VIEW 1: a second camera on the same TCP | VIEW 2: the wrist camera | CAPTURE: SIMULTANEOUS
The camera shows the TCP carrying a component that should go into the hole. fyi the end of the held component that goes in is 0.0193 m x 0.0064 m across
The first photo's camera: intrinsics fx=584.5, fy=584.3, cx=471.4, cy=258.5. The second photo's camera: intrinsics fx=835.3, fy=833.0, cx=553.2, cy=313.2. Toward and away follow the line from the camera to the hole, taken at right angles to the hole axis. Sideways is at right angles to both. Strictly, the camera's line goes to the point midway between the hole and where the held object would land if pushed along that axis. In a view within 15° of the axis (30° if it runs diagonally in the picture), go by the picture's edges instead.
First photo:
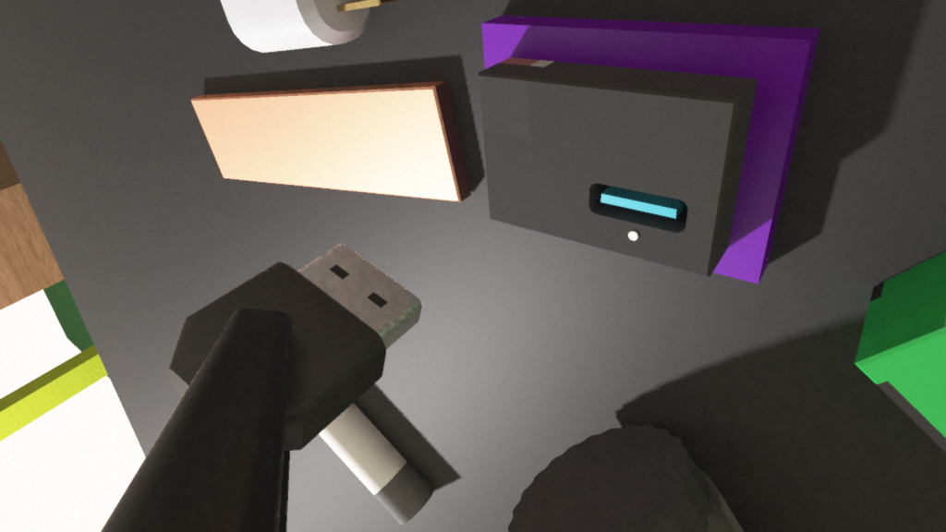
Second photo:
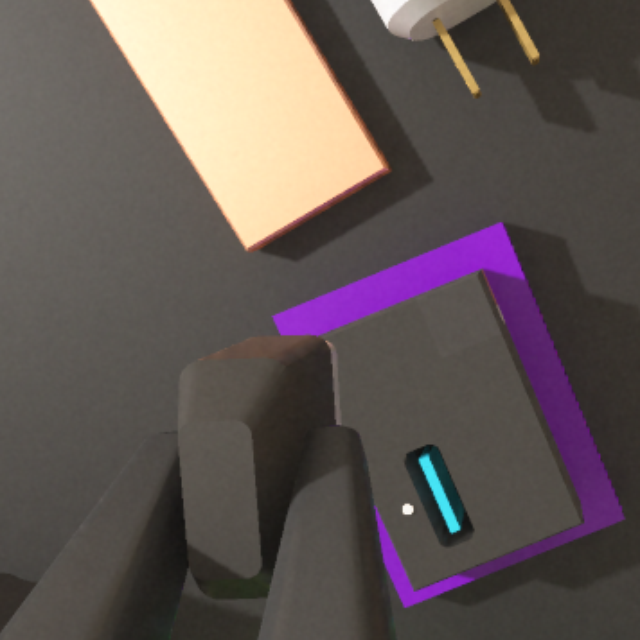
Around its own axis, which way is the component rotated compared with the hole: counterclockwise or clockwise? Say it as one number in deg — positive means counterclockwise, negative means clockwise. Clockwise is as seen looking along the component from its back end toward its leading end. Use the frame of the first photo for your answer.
-20
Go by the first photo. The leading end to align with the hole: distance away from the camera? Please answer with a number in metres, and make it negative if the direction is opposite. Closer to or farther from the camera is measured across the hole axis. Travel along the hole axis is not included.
-0.0191
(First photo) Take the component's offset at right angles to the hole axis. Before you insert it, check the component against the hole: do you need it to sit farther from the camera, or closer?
Closer
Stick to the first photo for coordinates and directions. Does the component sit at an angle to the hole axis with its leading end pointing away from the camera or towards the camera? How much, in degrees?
0 degrees
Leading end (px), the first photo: [378, 282]
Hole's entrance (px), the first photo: [635, 207]
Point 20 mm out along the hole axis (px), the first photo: [590, 256]
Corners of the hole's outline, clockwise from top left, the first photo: [589, 181], [688, 201], [684, 234], [588, 212]
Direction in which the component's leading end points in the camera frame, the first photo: [0.58, -0.48, 0.66]
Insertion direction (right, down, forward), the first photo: [0.58, -0.48, 0.66]
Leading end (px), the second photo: [316, 414]
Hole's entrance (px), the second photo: [439, 496]
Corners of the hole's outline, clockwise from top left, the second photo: [400, 455], [435, 441], [477, 536], [442, 550]
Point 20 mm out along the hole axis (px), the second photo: [425, 536]
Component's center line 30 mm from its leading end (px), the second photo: [236, 486]
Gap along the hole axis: 0.0439 m
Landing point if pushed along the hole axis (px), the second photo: [377, 359]
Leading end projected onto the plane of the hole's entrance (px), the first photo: [513, 181]
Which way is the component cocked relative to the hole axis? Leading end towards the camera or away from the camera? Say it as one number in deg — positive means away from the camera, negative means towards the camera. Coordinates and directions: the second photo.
0
